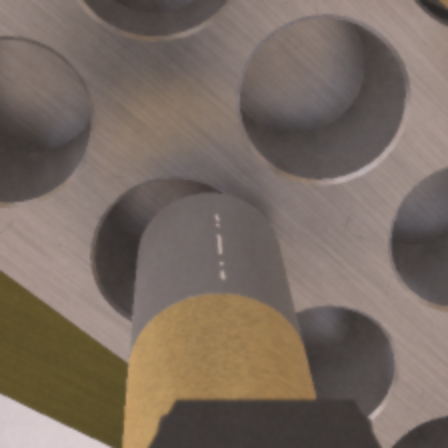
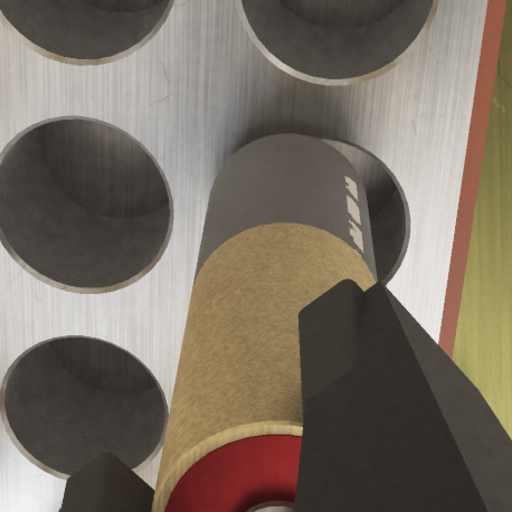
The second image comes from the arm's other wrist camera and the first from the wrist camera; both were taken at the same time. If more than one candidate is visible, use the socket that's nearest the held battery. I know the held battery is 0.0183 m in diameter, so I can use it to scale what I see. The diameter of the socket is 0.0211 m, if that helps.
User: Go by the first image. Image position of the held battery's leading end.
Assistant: [209, 258]
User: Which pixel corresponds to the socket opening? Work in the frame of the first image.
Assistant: [175, 257]
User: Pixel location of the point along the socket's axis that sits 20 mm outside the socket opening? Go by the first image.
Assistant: [179, 325]
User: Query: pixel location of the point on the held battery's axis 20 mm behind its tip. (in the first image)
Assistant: [215, 335]
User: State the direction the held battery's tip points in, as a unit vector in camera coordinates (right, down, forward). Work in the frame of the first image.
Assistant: [-0.10, -0.55, 0.83]
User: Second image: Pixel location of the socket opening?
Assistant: [315, 228]
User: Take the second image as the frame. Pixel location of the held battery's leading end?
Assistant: [287, 210]
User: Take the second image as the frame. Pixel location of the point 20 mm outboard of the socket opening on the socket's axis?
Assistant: [308, 298]
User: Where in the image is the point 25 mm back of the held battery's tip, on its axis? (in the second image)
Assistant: [285, 300]
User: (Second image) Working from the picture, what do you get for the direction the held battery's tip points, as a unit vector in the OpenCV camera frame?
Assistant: [0.03, -0.50, 0.86]
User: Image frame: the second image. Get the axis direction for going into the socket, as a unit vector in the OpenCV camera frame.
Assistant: [0.08, -0.50, 0.86]
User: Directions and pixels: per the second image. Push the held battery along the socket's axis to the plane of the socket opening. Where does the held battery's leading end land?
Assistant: [289, 203]
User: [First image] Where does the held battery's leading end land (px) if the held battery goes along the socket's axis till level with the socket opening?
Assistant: [208, 251]
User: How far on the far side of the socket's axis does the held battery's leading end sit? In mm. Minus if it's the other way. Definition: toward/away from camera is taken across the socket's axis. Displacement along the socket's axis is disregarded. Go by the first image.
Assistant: -0.2
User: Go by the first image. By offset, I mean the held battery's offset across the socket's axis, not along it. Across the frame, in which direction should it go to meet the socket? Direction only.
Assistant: left
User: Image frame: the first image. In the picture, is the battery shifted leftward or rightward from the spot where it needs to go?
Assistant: It's shifted rightward.
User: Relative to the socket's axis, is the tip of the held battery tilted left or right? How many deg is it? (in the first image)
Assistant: 1.8° right
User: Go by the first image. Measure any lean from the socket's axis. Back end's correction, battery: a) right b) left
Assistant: a
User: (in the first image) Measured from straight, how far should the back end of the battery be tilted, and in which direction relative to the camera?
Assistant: 2.2°, toward the camera
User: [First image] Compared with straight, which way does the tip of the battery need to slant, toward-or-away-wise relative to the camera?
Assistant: Away from the camera
